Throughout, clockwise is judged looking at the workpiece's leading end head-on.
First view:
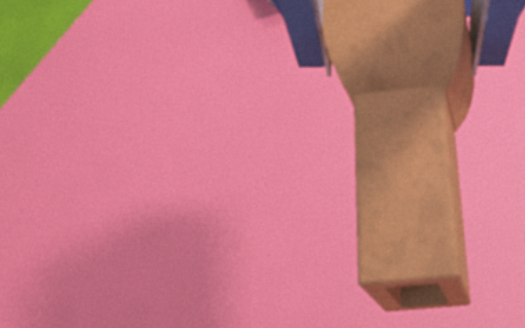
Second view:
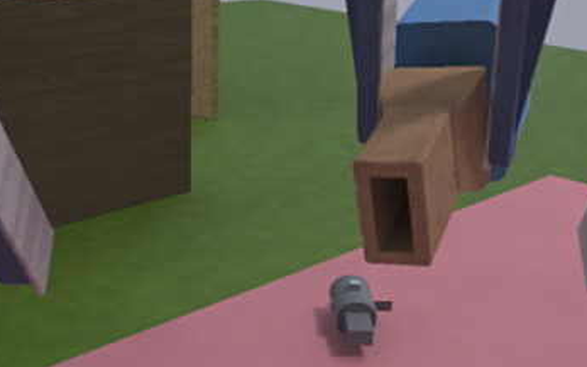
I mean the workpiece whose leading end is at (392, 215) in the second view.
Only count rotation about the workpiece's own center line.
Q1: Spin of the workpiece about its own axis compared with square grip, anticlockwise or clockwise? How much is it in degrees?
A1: 8.1° anticlockwise
